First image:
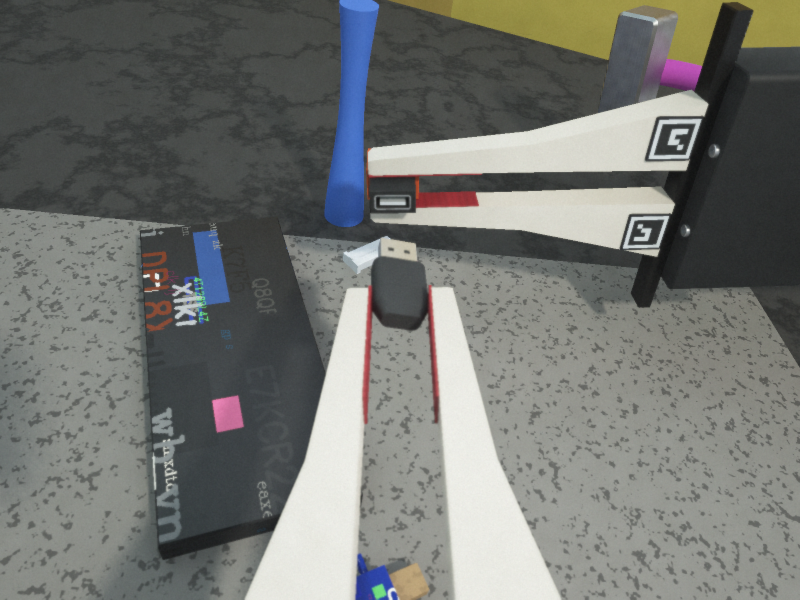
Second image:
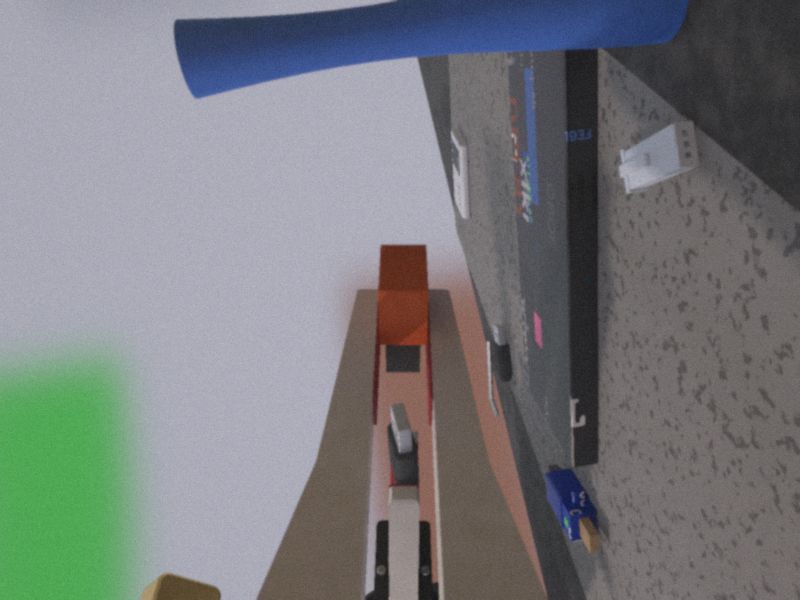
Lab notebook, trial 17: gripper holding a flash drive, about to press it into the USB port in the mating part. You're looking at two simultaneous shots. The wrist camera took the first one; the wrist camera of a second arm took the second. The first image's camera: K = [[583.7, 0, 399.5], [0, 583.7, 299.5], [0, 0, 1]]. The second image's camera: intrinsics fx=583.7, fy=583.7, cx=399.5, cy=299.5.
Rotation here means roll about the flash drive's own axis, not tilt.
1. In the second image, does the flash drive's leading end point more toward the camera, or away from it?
toward

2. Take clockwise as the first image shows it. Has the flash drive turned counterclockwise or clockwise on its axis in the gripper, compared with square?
clockwise
